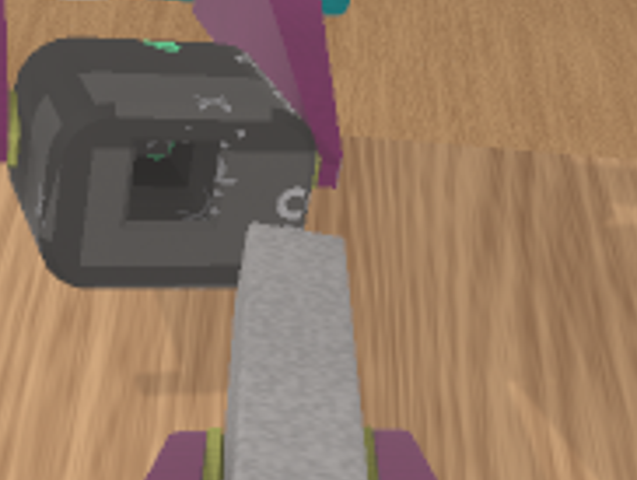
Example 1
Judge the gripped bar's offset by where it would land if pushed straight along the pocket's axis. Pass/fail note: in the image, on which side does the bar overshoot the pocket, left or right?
Right
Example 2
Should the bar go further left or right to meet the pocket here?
left
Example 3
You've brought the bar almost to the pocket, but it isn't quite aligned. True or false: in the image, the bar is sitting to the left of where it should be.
False
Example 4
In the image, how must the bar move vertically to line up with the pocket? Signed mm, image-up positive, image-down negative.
-3 mm
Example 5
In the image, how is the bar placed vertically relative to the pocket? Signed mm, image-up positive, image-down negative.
+3 mm
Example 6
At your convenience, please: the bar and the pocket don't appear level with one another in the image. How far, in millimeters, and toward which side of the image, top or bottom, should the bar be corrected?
Toward the bottom, 3 mm
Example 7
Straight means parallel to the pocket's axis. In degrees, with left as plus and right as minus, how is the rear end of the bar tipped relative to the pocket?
+17.8°
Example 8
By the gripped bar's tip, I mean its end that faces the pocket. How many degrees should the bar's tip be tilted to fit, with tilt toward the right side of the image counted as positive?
-17.8°
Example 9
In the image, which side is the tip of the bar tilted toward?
Right
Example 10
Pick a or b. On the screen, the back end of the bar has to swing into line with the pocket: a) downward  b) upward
a
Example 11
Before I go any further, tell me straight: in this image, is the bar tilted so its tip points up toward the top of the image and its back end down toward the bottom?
No
